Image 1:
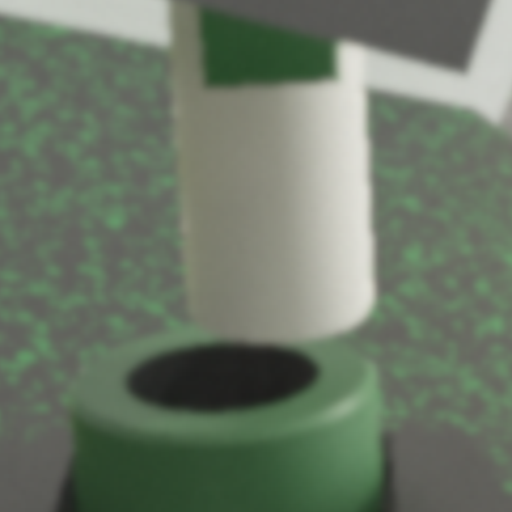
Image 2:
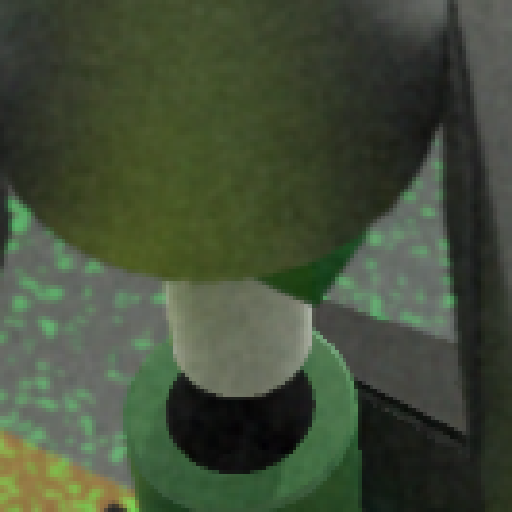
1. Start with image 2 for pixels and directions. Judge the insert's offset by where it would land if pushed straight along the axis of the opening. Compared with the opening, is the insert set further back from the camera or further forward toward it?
Further back
